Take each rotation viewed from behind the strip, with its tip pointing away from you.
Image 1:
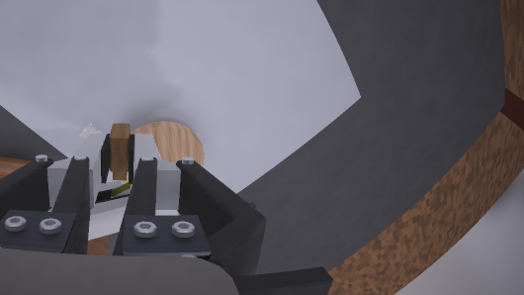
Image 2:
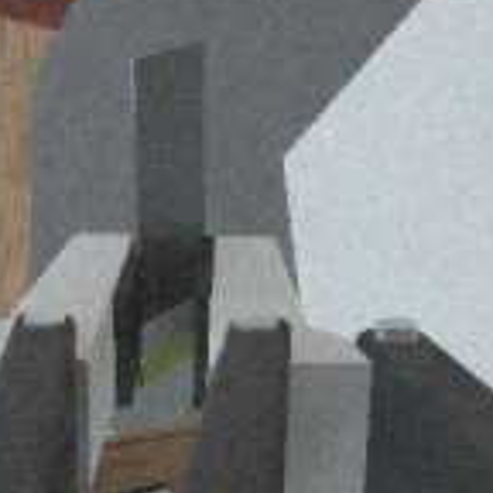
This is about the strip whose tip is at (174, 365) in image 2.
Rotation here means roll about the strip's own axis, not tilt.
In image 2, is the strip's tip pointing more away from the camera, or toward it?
away
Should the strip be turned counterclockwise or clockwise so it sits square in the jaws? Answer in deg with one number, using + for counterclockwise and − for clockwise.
30
